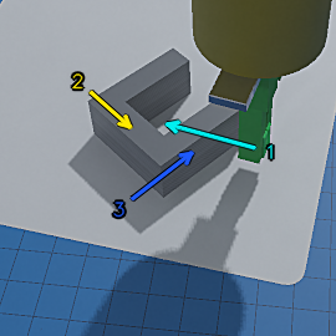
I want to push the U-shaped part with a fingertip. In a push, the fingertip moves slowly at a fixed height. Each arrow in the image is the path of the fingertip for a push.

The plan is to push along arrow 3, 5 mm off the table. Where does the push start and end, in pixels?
From (132, 198) to (191, 153)

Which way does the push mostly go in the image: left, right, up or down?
right

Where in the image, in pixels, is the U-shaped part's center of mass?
(161, 124)

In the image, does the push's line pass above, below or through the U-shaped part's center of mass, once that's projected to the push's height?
Below it

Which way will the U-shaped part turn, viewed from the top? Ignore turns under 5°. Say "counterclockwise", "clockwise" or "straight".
counterclockwise
